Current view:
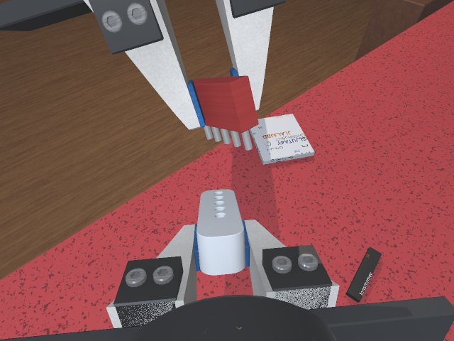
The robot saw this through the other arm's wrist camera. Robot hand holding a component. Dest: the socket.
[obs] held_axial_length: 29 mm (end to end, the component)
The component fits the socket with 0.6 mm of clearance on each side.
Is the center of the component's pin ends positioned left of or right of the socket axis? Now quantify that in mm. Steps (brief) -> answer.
Leading end at (227, 142), socket at (219, 202)
Gap along the axis ≈ 29.4 mm
Pushed straight in, it lands at (231, 201)
Its miss has a component of 12.0 px right
Scale that way ≈ 2.01 px/mm
Offset = 12.0 / 2.01 = 6.0 mm
Answer: 6.0 mm right
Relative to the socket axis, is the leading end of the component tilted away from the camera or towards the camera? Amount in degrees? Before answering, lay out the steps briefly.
If it were straight, the component would be seen about 82° from end-on
It's seen about 69° from end-on
Its tail end leans 82 - 69 = 13° towards the camera, so its leading end points away from the camera
Answer: 13° away
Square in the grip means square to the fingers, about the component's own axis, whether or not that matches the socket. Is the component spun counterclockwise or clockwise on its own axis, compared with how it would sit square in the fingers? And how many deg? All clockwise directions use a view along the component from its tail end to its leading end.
31° counterclockwise
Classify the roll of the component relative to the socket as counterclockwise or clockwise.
Counterclockwise
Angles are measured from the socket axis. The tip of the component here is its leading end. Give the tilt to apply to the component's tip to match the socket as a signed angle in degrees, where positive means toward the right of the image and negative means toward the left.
-12°
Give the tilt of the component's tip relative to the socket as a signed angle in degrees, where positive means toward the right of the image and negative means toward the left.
+12°
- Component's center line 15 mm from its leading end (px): (219, 112)
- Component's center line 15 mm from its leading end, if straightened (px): (225, 110)
